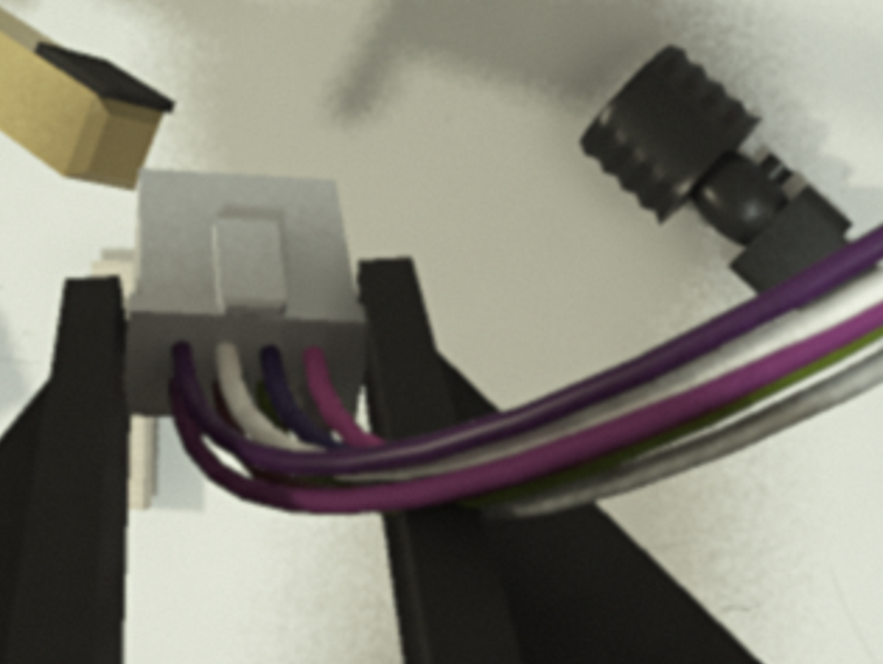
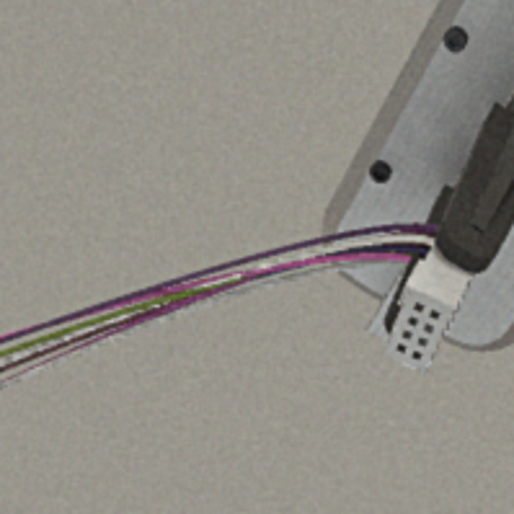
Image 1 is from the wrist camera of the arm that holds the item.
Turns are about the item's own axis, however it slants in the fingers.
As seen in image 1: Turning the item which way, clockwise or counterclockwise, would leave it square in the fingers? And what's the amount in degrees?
9° counterclockwise

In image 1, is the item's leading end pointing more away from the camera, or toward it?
away

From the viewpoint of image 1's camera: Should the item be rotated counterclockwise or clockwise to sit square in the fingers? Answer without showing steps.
counterclockwise
